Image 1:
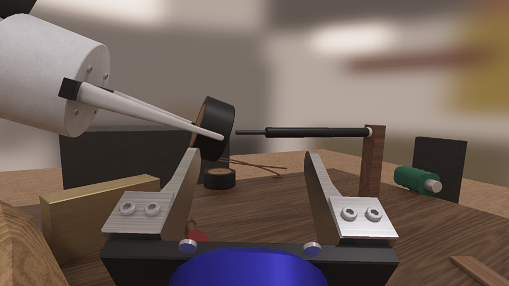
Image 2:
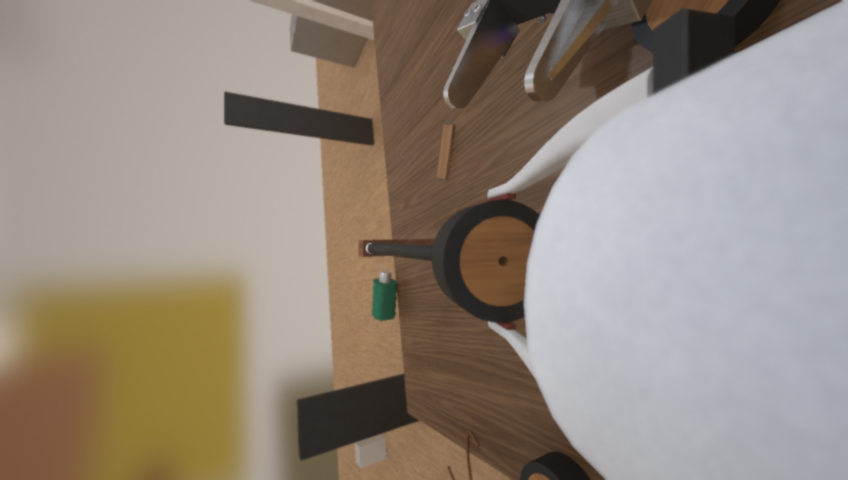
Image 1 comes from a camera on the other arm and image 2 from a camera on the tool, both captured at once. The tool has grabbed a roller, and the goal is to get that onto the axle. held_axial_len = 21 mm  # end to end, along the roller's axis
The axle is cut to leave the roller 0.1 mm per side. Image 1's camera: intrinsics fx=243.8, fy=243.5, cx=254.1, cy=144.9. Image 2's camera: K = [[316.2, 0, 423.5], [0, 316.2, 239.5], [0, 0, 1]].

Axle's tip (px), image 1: (235, 132)
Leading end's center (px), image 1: (223, 134)
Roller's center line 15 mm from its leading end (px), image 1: (205, 127)
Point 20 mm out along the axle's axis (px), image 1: (210, 132)
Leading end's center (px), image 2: (482, 257)
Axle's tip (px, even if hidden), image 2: (467, 255)
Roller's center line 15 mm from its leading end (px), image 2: (496, 260)
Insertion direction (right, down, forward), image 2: [-0.49, 0.00, 0.87]
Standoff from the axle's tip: 10 mm
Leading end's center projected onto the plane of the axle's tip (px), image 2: (469, 256)
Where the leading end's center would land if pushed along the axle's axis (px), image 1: (235, 134)
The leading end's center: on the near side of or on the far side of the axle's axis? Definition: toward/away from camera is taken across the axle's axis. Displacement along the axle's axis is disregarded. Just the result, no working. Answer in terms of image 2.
Far side
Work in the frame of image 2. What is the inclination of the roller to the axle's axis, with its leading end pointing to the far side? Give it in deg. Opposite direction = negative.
19
